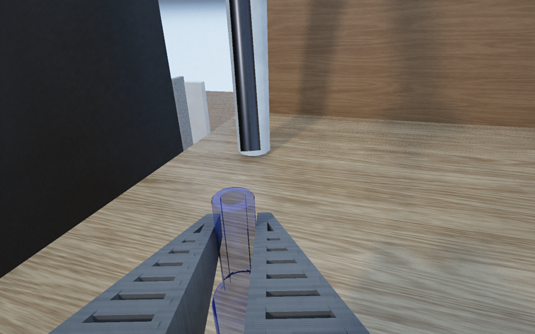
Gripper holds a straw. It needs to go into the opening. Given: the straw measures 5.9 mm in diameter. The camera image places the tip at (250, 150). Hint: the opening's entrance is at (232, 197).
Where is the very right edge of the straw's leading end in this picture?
(260, 149)
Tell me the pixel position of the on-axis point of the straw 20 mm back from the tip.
(245, 80)
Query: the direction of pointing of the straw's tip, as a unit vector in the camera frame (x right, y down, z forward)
[0.07, 0.99, 0.09]
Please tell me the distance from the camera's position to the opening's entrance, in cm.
7.7 cm
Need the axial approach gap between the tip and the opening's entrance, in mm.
8.0
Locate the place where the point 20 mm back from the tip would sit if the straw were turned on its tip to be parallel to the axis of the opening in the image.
(246, 79)
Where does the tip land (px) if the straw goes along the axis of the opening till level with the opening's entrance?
(252, 174)
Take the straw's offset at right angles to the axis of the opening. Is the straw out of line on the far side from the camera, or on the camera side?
On the far side from the camera, 11.5 mm.
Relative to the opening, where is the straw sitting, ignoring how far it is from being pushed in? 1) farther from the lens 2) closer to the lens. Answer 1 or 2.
1
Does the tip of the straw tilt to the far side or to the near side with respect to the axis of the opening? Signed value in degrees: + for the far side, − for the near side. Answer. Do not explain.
-21
